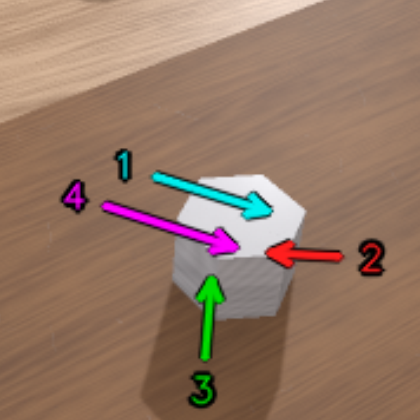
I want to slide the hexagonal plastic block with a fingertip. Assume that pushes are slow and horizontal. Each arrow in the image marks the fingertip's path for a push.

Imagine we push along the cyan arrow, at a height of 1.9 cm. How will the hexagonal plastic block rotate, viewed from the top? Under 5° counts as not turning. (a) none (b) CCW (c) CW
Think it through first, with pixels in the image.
The push goes from (156, 176) to (267, 211).
In the image, it goes mostly right.
The center of mass is at (237, 246).
The push's line passes above the center of mass.
Pushing right, above the center of mass, turns it clockwise.
Answer: c
